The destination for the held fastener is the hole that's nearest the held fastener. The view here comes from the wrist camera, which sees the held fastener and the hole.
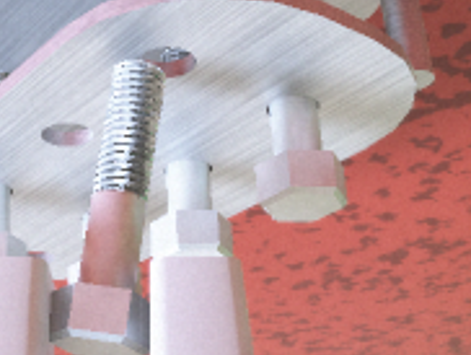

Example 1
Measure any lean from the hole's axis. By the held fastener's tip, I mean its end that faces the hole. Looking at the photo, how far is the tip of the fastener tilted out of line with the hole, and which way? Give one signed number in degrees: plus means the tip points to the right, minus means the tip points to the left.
9.5°
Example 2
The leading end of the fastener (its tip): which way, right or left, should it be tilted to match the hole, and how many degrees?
Left, 9.5°
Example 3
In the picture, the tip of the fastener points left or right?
right
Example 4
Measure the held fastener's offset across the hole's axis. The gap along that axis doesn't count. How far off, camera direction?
1 mm too far from the camera.
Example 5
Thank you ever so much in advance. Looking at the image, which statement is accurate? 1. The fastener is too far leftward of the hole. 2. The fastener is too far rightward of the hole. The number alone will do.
1
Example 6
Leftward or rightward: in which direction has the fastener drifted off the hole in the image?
Leftward
